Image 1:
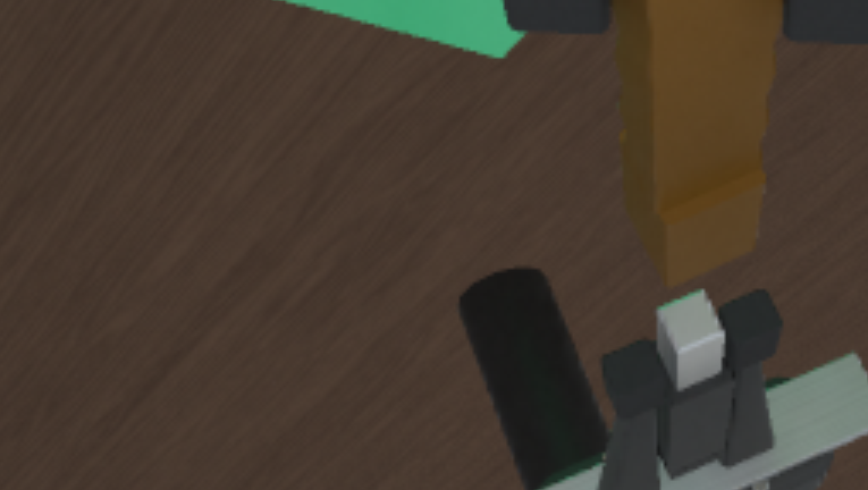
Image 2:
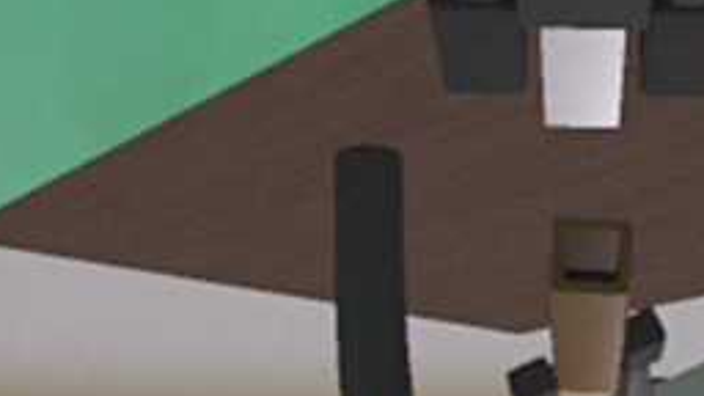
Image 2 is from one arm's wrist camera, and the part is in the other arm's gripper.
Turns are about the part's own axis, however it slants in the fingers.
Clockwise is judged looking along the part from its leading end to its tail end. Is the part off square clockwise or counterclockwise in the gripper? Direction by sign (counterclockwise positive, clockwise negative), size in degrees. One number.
-28.2
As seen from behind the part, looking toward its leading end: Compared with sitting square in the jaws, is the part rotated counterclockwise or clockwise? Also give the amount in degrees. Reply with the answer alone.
Counterclockwise, 28.2 degrees
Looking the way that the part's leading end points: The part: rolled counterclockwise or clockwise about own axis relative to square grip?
Counterclockwise
